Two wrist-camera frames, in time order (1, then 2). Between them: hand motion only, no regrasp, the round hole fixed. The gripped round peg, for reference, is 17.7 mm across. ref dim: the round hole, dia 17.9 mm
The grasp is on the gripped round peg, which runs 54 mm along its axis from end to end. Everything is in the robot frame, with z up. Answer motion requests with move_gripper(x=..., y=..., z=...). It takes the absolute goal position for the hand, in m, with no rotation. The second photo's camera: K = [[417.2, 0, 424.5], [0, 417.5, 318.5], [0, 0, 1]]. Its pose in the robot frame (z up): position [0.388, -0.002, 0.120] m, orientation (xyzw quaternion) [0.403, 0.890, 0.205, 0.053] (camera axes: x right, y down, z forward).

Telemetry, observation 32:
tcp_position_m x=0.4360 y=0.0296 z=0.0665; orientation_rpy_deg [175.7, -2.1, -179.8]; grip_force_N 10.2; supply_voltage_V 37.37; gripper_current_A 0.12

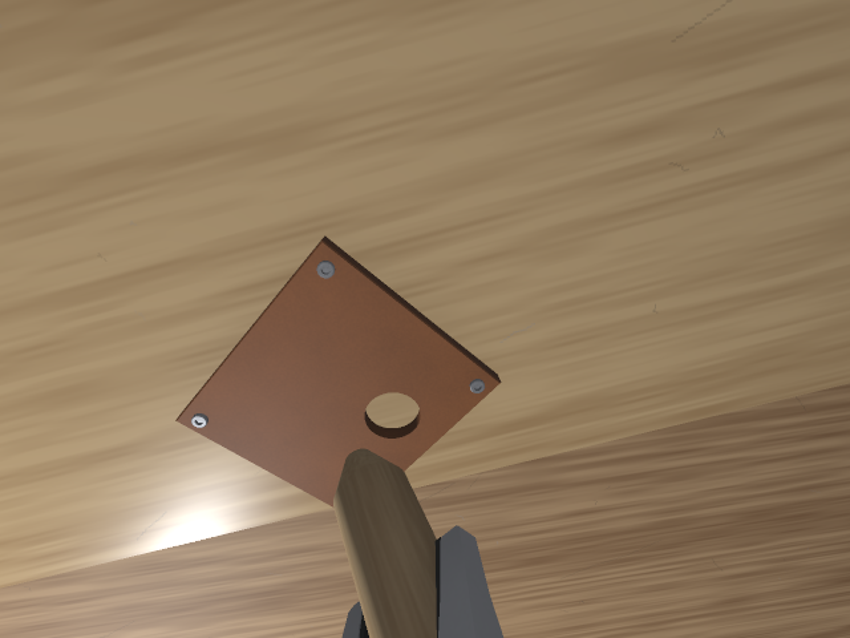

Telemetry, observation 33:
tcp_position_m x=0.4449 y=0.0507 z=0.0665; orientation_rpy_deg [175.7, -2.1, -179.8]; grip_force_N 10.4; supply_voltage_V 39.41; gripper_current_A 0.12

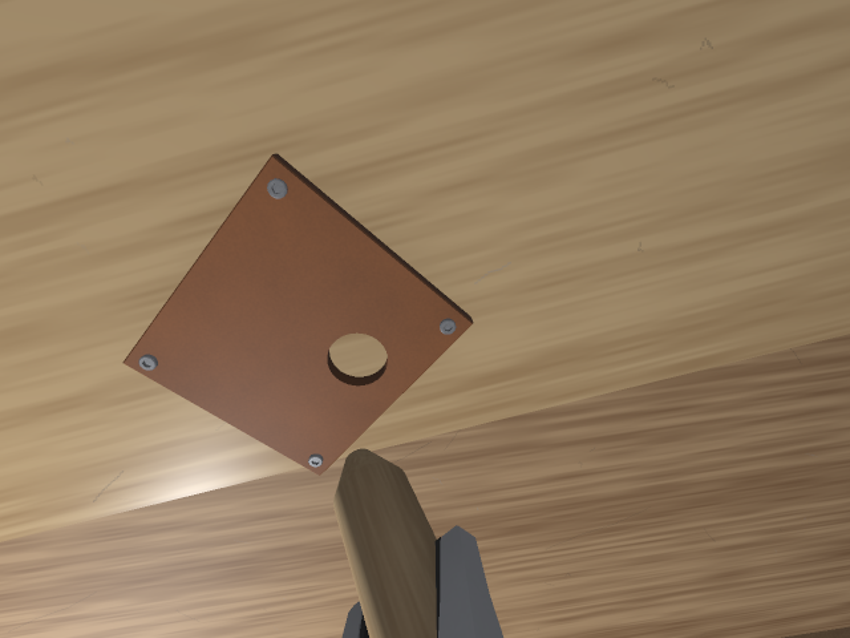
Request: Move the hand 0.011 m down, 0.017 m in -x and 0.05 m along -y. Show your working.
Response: Now at x=0.4449 y=0.0507 z=0.0665
Move by x=-0.0170 y=-0.0500 z=-0.0110
x: 0.4449 - 0.0170 = 0.4279
y: 0.0507 - 0.0500 = 0.0007
z: 0.0665 - 0.0110 = 0.0555
So: move_gripper(x=0.4279, y=0.0007, z=0.0555)
